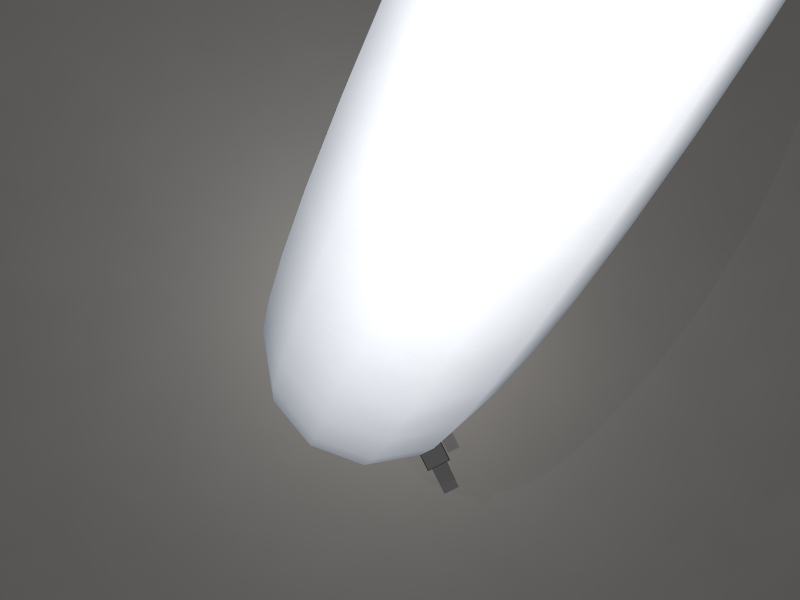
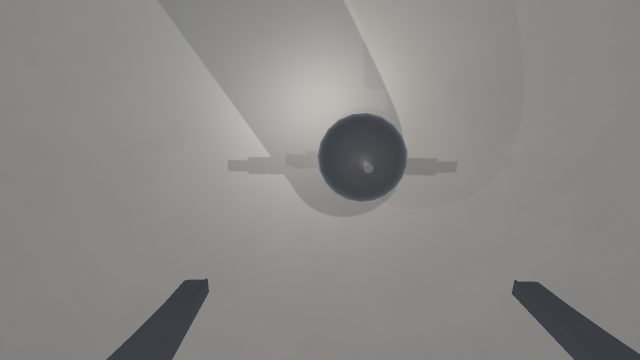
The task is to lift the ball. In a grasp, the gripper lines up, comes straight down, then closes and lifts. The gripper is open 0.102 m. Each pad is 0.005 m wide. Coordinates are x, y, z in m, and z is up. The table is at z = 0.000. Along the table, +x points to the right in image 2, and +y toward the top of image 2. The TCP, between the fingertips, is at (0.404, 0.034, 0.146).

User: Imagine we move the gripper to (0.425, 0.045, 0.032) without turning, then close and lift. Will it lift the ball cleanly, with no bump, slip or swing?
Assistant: Yes

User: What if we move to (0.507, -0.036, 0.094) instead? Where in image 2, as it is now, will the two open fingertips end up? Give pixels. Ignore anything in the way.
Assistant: (437, 338) and (619, 339)

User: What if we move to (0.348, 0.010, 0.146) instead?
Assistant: (54, 344) and (341, 345)

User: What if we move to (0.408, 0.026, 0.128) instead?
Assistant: (234, 276) and (490, 277)

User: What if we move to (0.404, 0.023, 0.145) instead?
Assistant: (212, 310) and (505, 312)
